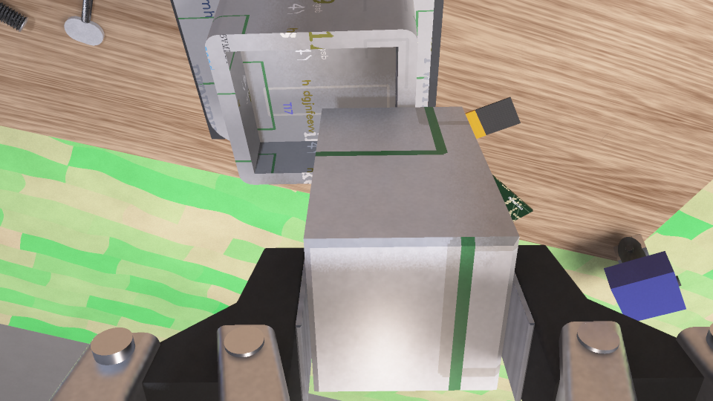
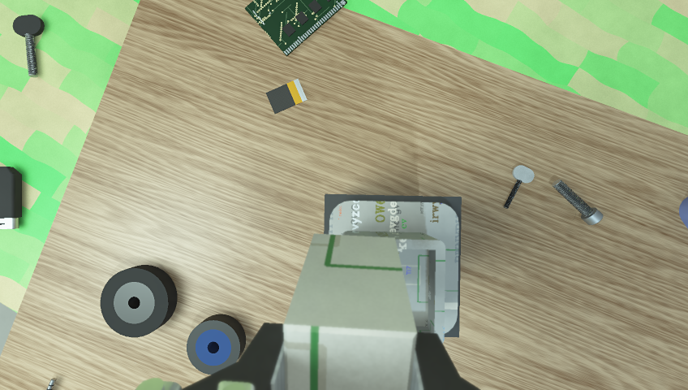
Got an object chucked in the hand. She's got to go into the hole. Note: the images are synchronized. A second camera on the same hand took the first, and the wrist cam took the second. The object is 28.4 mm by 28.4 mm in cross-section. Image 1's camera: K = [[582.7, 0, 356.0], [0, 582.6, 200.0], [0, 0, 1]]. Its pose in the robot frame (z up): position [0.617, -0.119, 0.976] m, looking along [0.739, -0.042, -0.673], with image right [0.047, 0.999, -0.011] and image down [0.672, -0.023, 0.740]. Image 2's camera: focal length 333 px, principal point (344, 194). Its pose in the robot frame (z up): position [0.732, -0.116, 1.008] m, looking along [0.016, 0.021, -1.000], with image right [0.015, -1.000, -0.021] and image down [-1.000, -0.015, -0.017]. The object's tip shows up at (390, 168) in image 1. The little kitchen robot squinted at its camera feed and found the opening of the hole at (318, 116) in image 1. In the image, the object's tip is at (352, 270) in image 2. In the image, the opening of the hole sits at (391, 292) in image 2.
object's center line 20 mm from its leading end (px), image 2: (350, 303)
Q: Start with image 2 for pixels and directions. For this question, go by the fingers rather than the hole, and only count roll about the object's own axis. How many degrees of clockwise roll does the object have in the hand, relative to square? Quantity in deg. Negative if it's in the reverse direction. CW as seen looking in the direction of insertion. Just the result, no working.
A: 0
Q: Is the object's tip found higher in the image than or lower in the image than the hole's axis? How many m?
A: higher, 0.010 m
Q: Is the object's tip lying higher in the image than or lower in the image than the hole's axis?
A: higher
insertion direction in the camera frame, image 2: [0.02, 0.02, 1.00]
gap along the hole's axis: 0.007 m
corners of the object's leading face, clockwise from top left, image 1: (326, 110), (456, 109), (448, 219), (331, 221)
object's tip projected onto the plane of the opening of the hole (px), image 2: (352, 266)
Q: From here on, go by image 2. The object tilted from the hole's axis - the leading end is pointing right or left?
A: right
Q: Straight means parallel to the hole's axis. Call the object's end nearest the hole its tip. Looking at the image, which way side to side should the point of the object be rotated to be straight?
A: Left
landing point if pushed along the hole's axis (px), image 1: (389, 147)
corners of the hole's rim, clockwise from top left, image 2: (348, 247), (435, 249), (434, 337), (347, 334)
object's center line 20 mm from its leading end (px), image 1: (396, 216)
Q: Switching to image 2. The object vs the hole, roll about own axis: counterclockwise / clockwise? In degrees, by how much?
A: clockwise, 1 deg
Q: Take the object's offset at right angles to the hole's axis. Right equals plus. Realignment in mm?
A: 15 mm
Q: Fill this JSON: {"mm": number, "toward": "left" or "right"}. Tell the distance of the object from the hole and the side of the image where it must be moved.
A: {"mm": 15, "toward": "right"}
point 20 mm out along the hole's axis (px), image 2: (398, 309)
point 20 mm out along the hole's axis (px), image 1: (313, 184)
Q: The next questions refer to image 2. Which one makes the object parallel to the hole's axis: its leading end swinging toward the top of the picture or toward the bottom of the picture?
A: down
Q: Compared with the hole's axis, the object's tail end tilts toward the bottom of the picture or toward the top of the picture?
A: down
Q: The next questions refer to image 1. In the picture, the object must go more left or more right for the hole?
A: More left
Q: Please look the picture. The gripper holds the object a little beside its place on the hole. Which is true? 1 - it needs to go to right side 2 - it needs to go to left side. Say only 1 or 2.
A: 2
